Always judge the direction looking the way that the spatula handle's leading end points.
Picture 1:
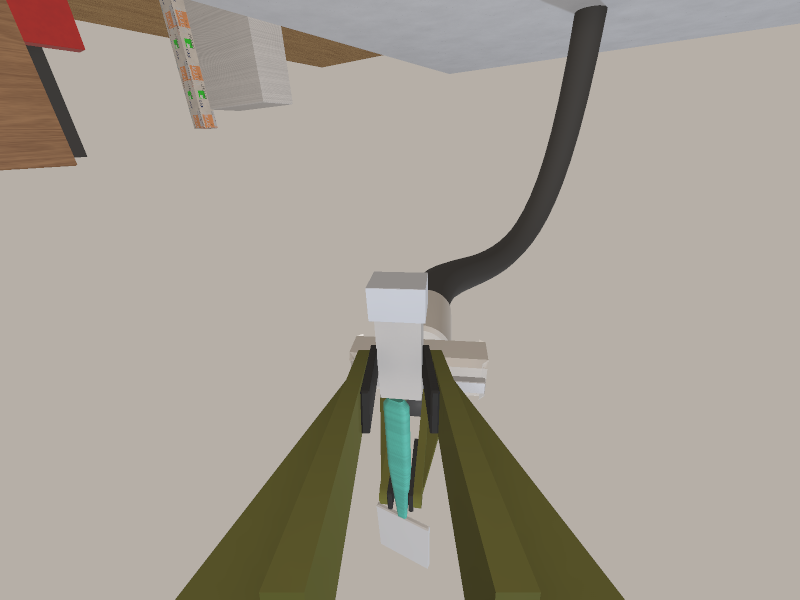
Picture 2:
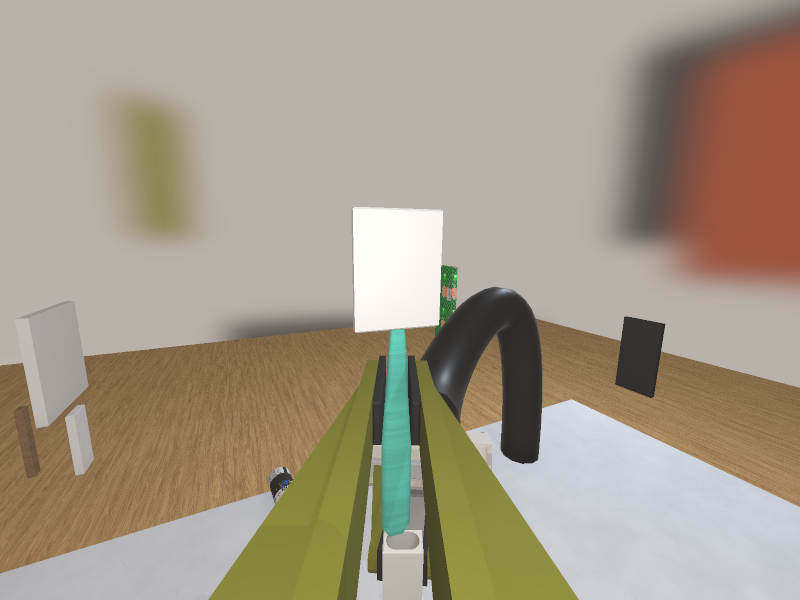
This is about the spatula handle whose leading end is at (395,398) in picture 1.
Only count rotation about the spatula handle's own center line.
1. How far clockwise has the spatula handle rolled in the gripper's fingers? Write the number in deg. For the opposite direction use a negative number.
-18
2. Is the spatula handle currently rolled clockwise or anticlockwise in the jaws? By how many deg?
18 degrees anticlockwise
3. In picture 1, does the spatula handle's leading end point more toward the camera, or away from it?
Toward
